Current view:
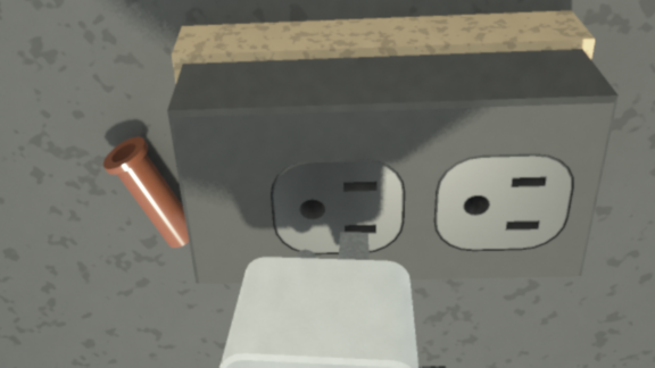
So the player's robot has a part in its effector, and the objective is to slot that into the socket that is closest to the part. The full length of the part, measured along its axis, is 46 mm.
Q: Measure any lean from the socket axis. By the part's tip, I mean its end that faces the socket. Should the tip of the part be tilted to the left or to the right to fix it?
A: The tip should be tilted to the left.
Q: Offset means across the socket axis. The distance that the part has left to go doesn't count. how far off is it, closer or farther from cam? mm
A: farther, 8.1 mm
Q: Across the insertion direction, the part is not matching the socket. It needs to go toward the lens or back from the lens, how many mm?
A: Toward the lens, 8.1 mm.
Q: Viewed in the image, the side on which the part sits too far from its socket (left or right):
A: Left
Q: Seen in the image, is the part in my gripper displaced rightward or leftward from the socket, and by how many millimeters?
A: Leftward, 2.0 mm
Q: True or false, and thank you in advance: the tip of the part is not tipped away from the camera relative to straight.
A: False
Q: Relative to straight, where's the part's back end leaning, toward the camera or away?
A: It's leaning toward the camera.
